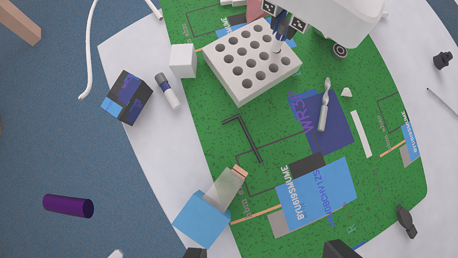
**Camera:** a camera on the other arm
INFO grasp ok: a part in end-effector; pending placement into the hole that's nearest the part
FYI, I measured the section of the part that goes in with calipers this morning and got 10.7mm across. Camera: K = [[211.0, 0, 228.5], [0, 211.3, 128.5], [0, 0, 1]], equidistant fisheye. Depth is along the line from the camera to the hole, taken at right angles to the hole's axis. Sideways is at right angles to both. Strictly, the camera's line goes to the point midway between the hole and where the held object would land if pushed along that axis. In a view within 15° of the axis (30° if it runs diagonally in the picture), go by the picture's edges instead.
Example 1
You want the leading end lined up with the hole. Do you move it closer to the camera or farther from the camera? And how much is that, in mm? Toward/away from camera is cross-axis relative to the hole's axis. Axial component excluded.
Farther, 0.7 mm
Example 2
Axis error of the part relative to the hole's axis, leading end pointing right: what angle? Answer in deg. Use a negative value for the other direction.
-1
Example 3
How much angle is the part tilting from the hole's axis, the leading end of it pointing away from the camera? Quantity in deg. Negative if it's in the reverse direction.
-3
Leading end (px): (275, 49)
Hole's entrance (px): (276, 49)
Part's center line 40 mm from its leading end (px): (283, 28)
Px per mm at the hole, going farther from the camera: 0.7
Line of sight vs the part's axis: 37 deg
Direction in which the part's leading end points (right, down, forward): [-0.04, 0.21, 0.98]
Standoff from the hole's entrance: 0.4 mm
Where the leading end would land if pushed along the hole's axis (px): (275, 49)
